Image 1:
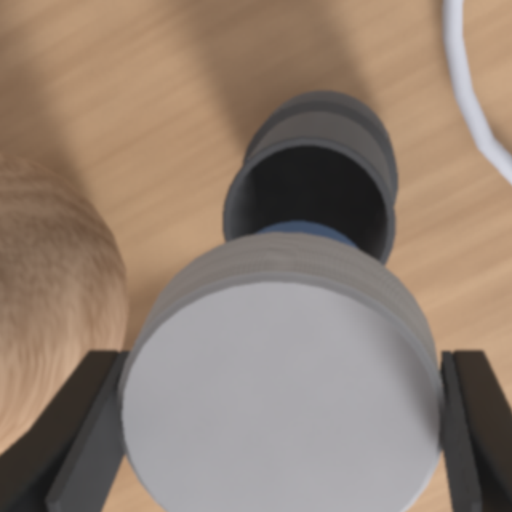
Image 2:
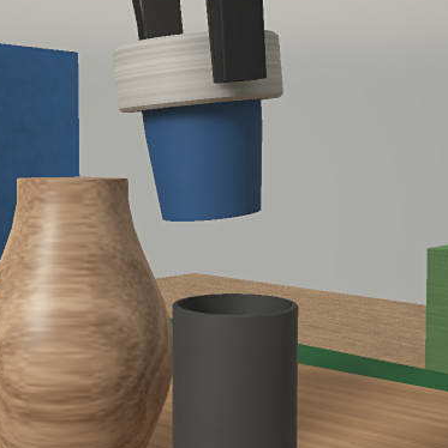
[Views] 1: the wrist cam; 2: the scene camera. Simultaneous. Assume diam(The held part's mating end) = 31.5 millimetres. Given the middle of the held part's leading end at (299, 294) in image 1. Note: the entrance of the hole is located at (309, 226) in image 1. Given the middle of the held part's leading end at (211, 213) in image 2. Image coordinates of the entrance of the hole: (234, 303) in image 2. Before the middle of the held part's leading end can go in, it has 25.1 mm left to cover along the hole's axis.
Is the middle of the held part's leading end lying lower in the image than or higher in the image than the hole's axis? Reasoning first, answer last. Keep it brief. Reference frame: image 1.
Leading end at (299, 294), hole at (309, 226)
Gap along the axis ≈ 25.1 mm
Pushed straight in, it lands at (307, 259)
Its miss has a component of 33.3 px toward the bottom of the picture
Scale that way ≈ 4.9 px/mm
Offset = 33.3 / 4.9 = 6.8 mm
Answer: Lower
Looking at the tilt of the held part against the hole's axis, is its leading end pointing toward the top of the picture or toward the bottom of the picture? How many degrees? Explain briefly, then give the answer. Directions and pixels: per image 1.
Leading end at (299, 294)
30 mm back along its center line: (289, 372)
If it were straight, that would be at (286, 352)
The difference has a component of 20.3 px toward the bottom of the picture
At about 6.33 px/mm, that's 20.3 / 6.33 = 3.2 mm
Its rear end leans asin(3.2 / 30) = 6° that way, so its leading end points toward the top of the picture
Answer: Up, 6°
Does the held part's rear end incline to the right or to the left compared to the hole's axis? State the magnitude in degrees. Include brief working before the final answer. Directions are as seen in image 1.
Leading end at (299, 294)
30 mm back along its center line: (289, 372)
If it were straight, that would be at (286, 352)
The difference has a component of 1.5 px to the right
At about 6.75 px/mm, that's 1.5 / 6.75 = 0.2 mm
Its rear end leans asin(0.2 / 30) = 0° that way
Answer: 0°
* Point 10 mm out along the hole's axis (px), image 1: (306, 237)
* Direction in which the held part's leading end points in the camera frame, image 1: [0.00, -0.47, 0.88]
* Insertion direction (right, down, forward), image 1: [0.01, -0.37, 0.93]
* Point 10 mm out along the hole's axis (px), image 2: (234, 268)
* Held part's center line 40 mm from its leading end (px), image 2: (197, 65)
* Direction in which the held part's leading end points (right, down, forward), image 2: [0.10, 0.99, 0.12]
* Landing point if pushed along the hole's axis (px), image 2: (211, 305)
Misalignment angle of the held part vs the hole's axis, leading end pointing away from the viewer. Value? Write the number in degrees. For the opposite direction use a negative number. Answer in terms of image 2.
3
